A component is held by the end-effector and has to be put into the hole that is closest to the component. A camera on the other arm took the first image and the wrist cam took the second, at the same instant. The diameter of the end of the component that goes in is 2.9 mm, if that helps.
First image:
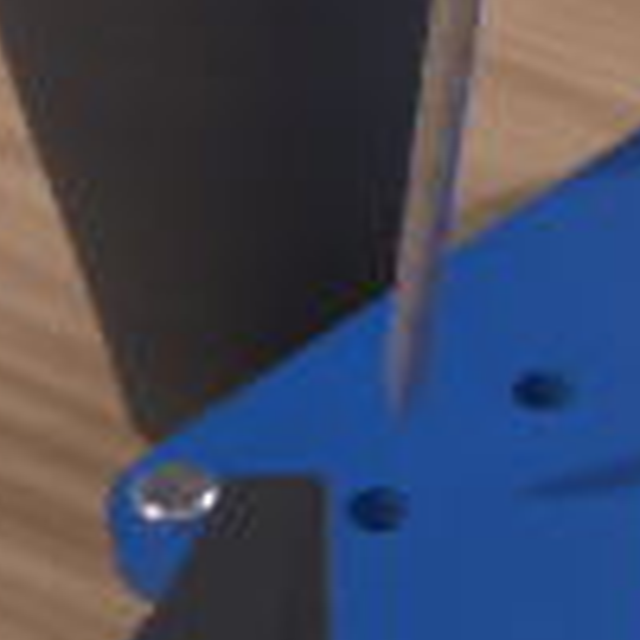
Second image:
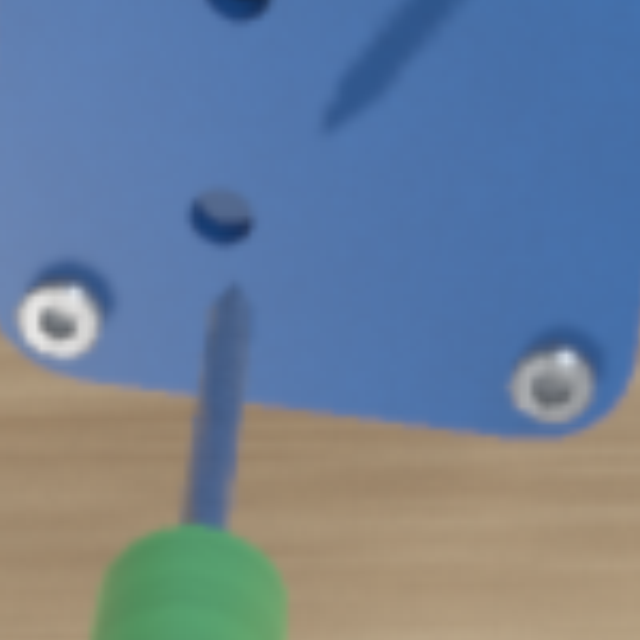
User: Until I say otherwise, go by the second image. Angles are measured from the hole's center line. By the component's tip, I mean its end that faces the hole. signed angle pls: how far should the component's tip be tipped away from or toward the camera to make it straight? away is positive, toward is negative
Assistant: -6°
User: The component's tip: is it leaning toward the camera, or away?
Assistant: away
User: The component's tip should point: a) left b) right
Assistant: b
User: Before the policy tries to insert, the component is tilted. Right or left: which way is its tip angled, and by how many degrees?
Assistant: Left, 4 degrees
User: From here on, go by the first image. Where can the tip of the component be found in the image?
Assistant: [399, 427]
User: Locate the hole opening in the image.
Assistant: [378, 509]
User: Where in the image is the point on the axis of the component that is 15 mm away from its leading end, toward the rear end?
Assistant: [424, 243]
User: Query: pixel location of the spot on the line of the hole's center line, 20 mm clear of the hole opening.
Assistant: [369, 272]
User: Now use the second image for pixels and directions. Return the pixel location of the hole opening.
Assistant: [221, 217]
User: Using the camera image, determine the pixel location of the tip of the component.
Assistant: [235, 285]
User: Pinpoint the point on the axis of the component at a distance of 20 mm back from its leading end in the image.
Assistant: [216, 432]
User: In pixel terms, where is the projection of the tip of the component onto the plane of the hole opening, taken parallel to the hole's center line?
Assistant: [254, 222]
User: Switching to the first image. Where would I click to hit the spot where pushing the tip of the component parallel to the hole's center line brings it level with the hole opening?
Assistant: [402, 523]
